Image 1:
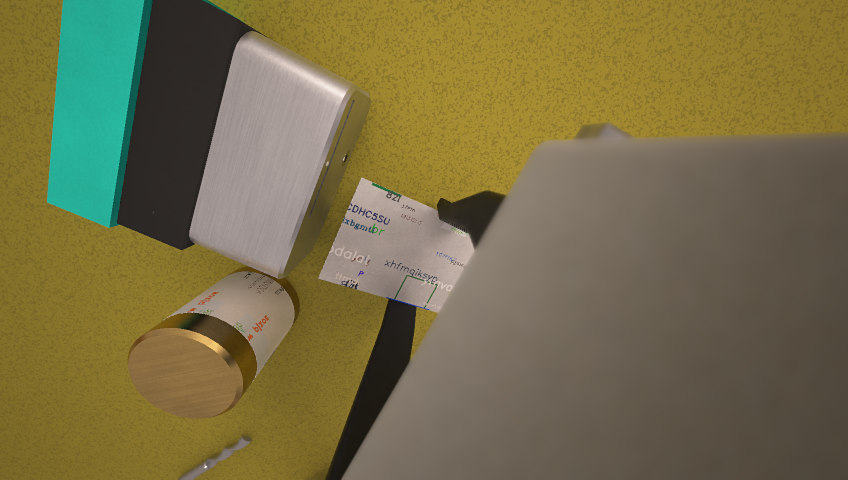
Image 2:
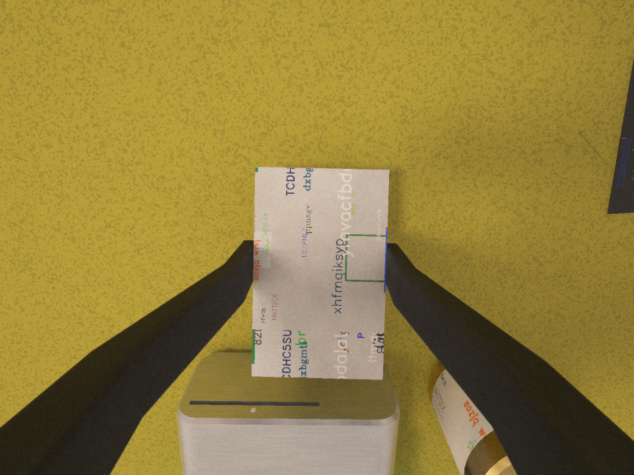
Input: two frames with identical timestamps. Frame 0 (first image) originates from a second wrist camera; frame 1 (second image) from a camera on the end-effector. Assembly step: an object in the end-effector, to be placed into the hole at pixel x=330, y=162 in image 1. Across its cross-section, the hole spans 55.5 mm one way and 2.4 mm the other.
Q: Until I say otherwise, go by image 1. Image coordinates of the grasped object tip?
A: (338, 230)
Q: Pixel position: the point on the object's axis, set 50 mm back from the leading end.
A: (431, 263)
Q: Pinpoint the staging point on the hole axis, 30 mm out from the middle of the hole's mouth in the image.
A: (392, 193)
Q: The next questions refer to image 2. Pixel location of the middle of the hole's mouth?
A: (254, 403)
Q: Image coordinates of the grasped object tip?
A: (317, 377)
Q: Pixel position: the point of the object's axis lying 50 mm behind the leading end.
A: (319, 257)
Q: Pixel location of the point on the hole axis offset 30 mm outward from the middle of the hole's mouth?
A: (252, 341)
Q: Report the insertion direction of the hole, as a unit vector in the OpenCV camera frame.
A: [-0.02, 0.96, 0.29]
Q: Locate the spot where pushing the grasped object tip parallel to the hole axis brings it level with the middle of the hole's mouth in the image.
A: (316, 407)
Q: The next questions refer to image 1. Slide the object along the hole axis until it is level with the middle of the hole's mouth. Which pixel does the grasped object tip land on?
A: (308, 216)
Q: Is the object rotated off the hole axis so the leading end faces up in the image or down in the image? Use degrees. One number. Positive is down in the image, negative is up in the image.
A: +4
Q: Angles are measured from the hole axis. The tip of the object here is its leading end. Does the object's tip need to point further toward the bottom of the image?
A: No
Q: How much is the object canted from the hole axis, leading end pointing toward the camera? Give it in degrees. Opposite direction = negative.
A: +14
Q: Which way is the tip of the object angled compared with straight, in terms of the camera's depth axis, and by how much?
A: Toward the camera, 14°
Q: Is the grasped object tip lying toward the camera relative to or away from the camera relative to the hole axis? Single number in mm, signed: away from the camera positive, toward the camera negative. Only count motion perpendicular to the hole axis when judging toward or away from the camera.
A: +6.0
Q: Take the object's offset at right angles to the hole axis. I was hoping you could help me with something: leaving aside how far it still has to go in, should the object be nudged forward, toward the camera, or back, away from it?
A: forward
